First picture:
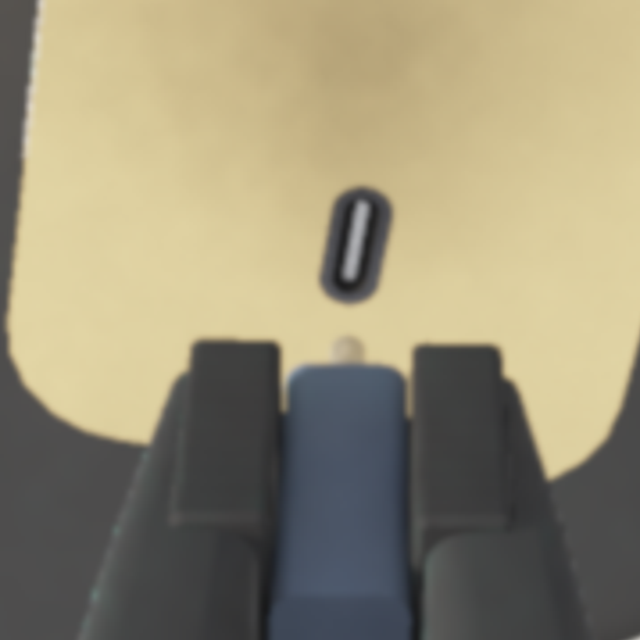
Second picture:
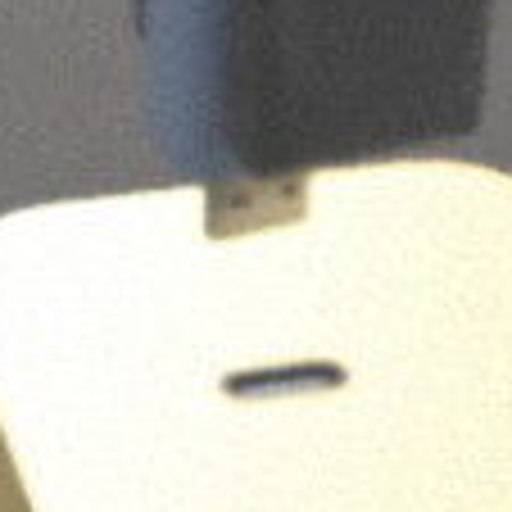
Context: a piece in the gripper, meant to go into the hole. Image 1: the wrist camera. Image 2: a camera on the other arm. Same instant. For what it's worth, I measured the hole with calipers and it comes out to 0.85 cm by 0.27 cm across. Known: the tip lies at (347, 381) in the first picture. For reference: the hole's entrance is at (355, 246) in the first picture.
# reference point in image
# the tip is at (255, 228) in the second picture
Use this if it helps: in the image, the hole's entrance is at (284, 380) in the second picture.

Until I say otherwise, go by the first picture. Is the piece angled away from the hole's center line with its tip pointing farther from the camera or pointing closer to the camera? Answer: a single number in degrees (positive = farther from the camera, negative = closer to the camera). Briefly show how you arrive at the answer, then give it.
Tip at (347, 381)
20 mm back along its center line: (342, 570)
If it were straight, that would be at (341, 565)
The difference has a component of 4.9 px farther from the camera
At about 12.46 px/mm, that's 4.9 / 12.46 = 0.4 mm
Its back end leans asin(0.4 / 20) = 1° that way, so its tip points closer to the camera
Final answer: -1

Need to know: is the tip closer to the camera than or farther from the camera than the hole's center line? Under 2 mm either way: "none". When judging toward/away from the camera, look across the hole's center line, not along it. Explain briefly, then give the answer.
The first picture: tip at (347, 381), hole at (355, 246)
The second picture: tip at (255, 228), hole at (284, 380)
Let g be the gap along the axis, d the offset away from the first picture's camera, and s the offset to the right in the first picture
s ≈ -0.3 mm
In the first picture it looks 9.5 mm out along the axis: 0.52 g + 0.85 d = 9.5
In the second picture it looks 10.1 mm out along the axis: 0.8 g - 0.28 d - 0.53 s = 10.1
Solving: g = 13.5 mm, d = 2.9 mm
Final answer: Farther

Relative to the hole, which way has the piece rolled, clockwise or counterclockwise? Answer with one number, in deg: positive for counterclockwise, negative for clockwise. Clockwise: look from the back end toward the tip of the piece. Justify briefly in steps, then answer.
Across its tip, its midline runs from (329, 381) to (365, 382)
Matched to the hole, that would run from (329, 379) to (364, 384)
So it's rolled about 8° counterclockwise
Final answer: 8

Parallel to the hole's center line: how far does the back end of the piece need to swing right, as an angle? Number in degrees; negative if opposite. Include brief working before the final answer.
Tip at (347, 381)
20 mm back along its center line: (342, 570)
If it were straight, that would be at (341, 565)
The difference has a component of 1.1 px right
At about 16.04 px/mm, that's 1.1 / 16.04 = 0.1 mm
Its back end leans asin(0.1 / 20) = 0° that way
Final answer: 0

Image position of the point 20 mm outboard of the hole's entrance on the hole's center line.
(351, 403)

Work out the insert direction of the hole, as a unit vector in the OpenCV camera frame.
[-0.04, -0.52, 0.85]

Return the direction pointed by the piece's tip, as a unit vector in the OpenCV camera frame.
[-0.04, -0.54, 0.84]

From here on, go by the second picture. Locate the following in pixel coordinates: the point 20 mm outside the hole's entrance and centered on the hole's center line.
(301, 138)

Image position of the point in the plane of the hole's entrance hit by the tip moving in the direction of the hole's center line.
(246, 386)

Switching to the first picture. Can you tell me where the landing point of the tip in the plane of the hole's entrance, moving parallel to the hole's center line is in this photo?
(350, 278)

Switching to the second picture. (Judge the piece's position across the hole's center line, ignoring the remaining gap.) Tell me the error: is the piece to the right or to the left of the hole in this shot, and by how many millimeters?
To the left, 2.7 millimeters

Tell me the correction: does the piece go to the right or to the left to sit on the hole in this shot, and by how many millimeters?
To the right, 2.7 millimeters
